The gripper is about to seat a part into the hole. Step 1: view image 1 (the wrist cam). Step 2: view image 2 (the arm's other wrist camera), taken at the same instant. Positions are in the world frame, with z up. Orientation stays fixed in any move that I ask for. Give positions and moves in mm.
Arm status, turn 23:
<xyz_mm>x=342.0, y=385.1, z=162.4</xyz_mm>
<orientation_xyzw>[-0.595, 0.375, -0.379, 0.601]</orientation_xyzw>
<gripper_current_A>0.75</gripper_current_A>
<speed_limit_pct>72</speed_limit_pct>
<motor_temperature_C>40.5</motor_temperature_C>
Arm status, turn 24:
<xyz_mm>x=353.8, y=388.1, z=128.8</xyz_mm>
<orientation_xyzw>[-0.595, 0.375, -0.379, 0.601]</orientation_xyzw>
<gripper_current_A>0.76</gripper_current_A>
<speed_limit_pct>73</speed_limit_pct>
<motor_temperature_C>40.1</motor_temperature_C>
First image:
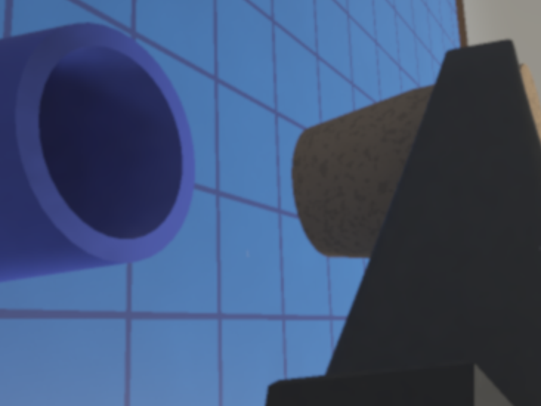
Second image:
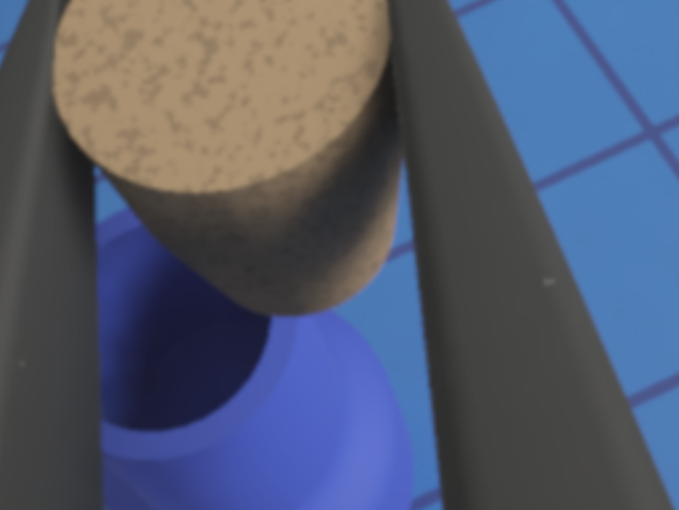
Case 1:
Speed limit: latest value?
73%
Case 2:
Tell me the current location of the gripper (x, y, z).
x=353.8, y=388.1, z=128.8
